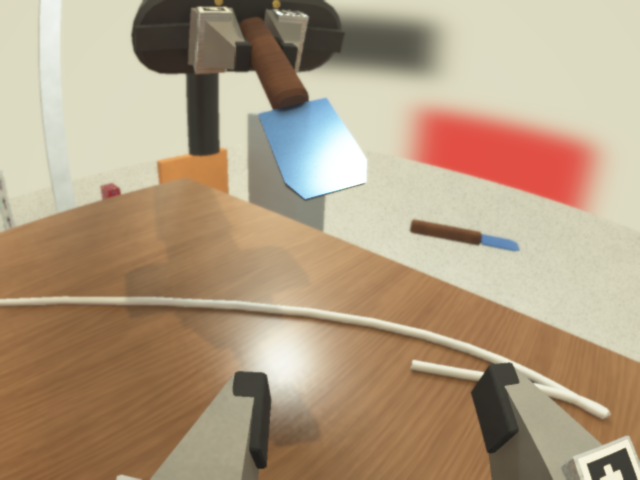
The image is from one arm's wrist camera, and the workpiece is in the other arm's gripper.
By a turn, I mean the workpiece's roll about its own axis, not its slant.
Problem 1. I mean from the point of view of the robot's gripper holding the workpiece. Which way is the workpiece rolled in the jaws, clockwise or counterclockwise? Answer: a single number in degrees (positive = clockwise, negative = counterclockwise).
16
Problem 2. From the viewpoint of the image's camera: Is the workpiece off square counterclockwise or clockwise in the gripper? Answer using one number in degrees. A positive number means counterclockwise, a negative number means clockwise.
16
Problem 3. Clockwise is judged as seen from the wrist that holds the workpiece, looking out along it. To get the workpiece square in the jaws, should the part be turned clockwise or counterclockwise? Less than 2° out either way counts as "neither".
counterclockwise
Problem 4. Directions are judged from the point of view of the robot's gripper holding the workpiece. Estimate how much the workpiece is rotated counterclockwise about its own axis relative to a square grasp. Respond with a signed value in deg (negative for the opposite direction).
-16
